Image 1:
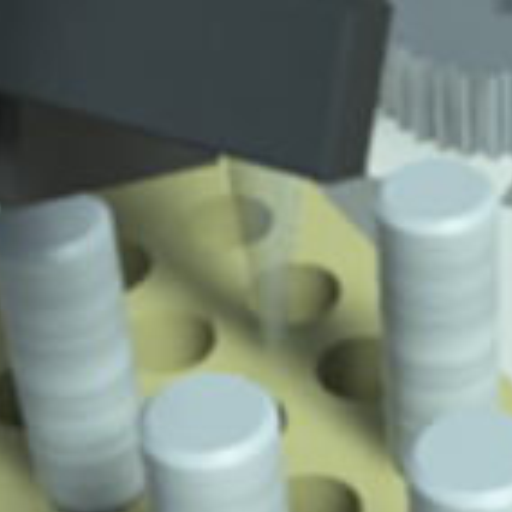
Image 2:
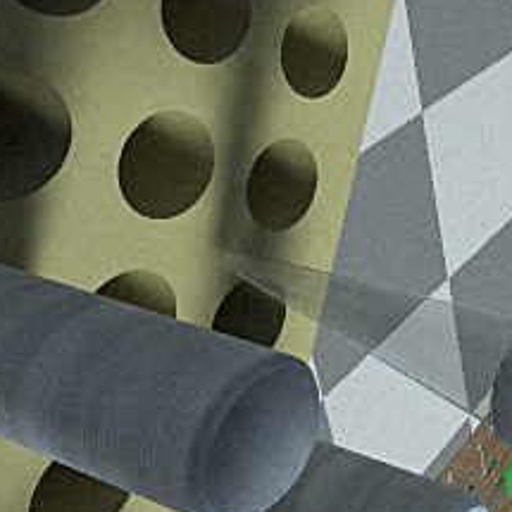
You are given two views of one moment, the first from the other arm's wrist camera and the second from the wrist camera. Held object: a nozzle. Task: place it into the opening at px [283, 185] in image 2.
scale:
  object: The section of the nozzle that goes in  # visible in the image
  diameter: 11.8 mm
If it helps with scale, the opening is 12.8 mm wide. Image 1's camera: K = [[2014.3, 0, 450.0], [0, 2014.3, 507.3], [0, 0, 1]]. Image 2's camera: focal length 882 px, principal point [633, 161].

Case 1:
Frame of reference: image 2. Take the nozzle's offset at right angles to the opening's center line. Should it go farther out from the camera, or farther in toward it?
Farther out from the camera, 7.3 mm.

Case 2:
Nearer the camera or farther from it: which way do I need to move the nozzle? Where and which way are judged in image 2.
Farther from it.

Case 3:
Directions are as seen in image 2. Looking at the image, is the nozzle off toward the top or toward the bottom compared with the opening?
It's off toward the bottom of the image.

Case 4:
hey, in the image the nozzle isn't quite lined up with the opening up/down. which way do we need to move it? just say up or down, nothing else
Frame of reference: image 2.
up

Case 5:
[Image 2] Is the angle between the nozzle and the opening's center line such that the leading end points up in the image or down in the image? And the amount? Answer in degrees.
5° up

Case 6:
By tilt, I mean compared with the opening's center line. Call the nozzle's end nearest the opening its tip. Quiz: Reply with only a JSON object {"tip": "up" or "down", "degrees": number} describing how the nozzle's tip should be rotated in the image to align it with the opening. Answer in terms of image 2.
{"tip": "down", "degrees": 5}
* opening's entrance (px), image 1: [293, 292]
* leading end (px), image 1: [273, 344]
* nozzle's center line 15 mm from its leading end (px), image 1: [269, 255]
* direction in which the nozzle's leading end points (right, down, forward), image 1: [-0.04, 0.66, 0.75]
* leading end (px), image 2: [228, 257]
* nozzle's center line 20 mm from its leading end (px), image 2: [353, 308]
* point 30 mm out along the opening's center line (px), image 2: [473, 227]
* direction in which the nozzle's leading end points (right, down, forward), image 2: [-0.89, -0.26, 0.37]
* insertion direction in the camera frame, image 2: [-0.92, -0.16, 0.37]
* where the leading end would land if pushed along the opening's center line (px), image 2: [217, 254]
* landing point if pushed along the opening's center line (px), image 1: [274, 355]

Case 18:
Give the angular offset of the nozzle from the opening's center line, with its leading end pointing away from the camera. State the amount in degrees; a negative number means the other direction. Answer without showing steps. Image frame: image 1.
5

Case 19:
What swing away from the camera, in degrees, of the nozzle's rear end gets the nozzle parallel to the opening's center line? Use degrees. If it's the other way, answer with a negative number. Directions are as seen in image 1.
5

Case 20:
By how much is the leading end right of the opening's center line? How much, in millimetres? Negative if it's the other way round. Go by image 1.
-3.2

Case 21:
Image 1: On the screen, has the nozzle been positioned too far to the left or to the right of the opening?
It has been positioned too far to the left.
